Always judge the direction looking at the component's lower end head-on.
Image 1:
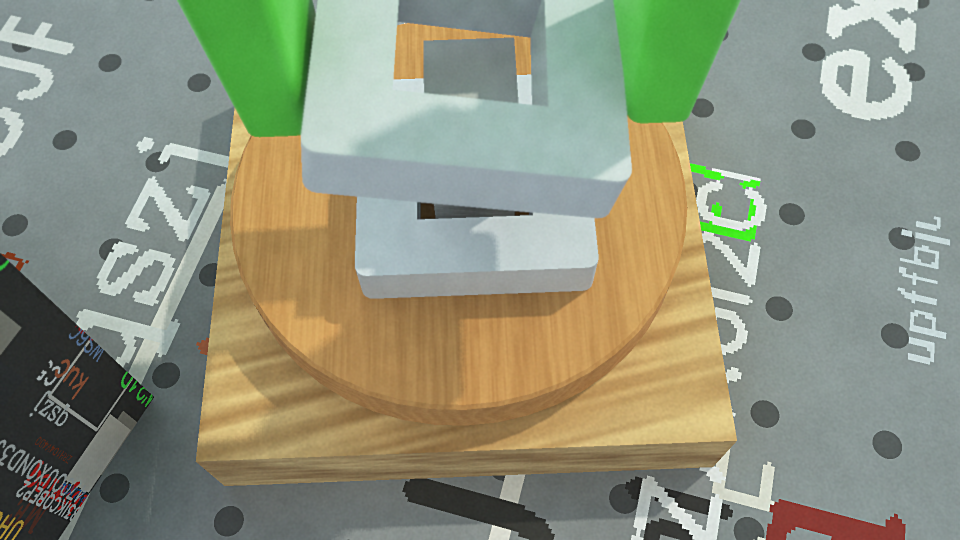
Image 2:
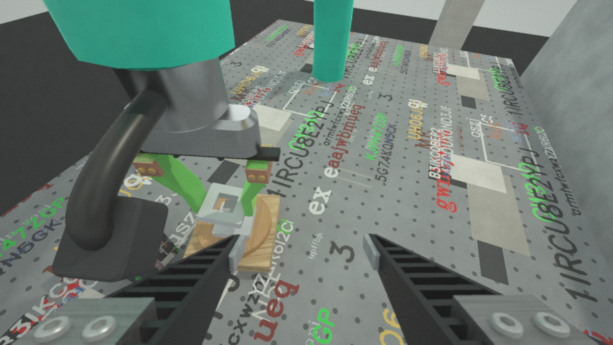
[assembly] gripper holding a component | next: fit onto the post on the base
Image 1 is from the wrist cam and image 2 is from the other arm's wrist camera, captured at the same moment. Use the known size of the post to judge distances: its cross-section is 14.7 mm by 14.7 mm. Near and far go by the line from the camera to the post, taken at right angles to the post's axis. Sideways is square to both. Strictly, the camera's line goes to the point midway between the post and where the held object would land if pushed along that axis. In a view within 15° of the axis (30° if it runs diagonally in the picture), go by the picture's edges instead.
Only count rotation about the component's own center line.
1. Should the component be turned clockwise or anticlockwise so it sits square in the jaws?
Clockwise

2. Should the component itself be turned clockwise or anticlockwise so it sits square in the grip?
Clockwise
